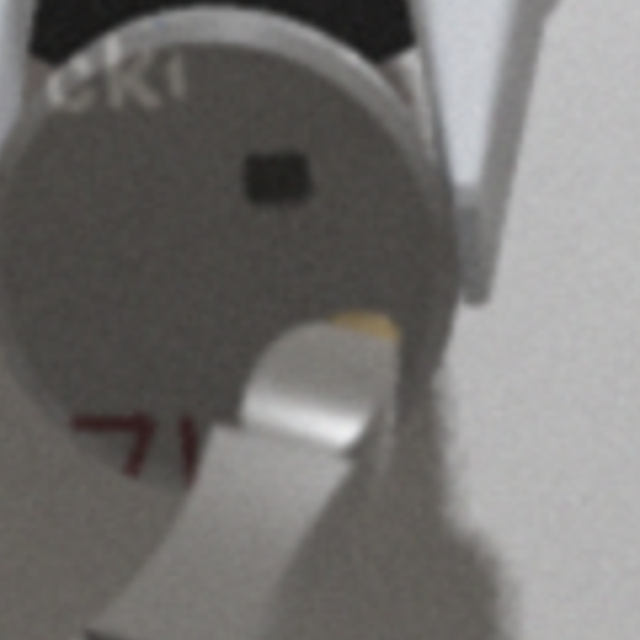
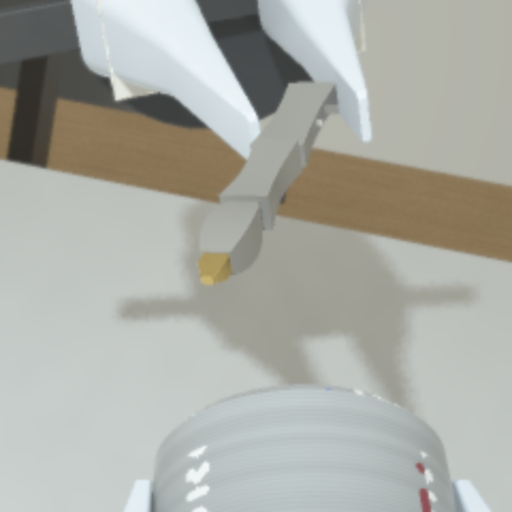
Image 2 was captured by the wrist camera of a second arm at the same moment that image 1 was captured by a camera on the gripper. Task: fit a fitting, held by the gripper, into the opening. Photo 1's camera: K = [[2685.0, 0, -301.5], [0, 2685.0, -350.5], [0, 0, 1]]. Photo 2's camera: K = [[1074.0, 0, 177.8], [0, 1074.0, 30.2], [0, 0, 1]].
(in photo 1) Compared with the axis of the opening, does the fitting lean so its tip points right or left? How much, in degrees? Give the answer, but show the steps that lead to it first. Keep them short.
Tip at (375, 323)
30 mm back along its center line: (225, 587)
If it were straight, that would be at (389, 415)
The difference has a component of 167.5 px left
At about 19.24 px/mm, that's 167.5 / 19.24 = 8.7 mm
Its back end leans asin(8.7 / 30) = 17° that way, so its tip points right
=> Right, 17 deg
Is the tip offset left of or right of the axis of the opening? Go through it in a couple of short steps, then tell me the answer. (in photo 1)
Tip at (375, 323), opening at (276, 179)
Gap along the axis ≈ 27.3 mm
Pushed straight in, it lands at (366, 264)
Its miss has a component of 87.5 px right
Scale that way ≈ 13.94 px/mm
Offset = 87.5 / 13.94 = 6.3 mm
=> Right
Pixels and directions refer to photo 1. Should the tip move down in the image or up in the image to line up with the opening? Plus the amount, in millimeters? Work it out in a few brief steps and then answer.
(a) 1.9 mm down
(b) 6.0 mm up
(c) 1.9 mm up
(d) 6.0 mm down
Tip at (375, 323), opening at (276, 179)
Gap along the axis ≈ 27.3 mm
Pushed straight in, it lands at (366, 264)
Its miss has a component of 82.6 px down in the image
Scale that way ≈ 13.78 px/mm
Offset = 82.6 / 13.78 = 6.0 mm
=> b
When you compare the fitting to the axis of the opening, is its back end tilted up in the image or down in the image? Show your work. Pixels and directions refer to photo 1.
Tip at (375, 323)
30 mm back along its center line: (225, 587)
If it were straight, that would be at (389, 415)
The difference has a component of 193.3 px down in the image
At about 19.19 px/mm, that's 193.3 / 19.19 = 10.1 mm
Its back end leans asin(10.1 / 30) = 20° that way, so its tip points up in the image
=> Down
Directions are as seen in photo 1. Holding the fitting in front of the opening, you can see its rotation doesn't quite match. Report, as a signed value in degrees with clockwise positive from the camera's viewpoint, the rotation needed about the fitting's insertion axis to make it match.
-12 degrees
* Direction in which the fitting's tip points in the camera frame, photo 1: [0.48, -0.27, 0.84]
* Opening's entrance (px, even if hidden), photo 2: (257, 432)
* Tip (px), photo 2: (207, 280)
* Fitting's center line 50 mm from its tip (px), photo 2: (290, 133)
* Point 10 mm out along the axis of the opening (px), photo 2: (253, 359)
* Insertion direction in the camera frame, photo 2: [-0.01, 0.64, -0.77]
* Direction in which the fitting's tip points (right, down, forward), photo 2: [-0.33, 0.34, -0.88]
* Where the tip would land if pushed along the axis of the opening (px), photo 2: (209, 460)
